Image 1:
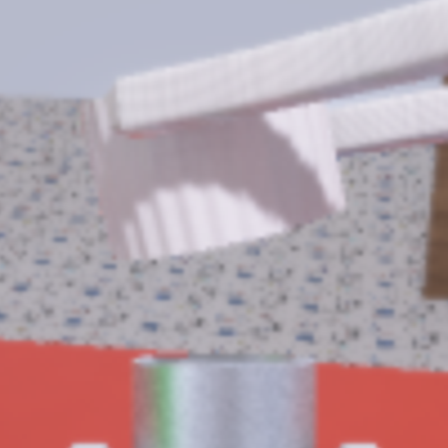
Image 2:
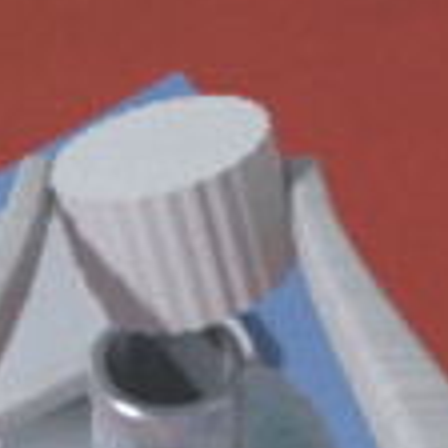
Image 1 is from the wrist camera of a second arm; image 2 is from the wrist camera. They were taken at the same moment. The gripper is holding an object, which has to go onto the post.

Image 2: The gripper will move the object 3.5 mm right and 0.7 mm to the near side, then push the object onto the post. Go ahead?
No. That move goes the wrong way. Tilt the object's back end 14.4° right and 8.3° to the near side, pivoting on its leading end. Move the object 3.5 mm left and 0.7 mm to the near side. Then guide it straight on.
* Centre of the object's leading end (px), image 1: (228, 229)
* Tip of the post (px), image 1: (223, 358)
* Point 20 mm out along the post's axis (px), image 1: (223, 202)
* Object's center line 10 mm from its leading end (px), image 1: (211, 154)
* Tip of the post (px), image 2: (167, 357)
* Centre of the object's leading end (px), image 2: (192, 266)
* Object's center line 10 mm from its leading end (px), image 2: (175, 206)
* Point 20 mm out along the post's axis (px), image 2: (167, 252)
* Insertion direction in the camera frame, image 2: [-0.01, 0.89, 0.47]
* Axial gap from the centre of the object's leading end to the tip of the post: 16.9 mm
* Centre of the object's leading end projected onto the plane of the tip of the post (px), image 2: (191, 354)
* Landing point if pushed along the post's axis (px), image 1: (228, 357)

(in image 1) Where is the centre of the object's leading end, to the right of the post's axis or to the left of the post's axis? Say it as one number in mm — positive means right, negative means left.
+0.6

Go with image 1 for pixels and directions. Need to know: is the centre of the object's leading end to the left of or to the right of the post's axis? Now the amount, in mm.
0.6 mm right

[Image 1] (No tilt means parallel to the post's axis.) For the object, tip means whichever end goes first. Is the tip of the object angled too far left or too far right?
Too far right
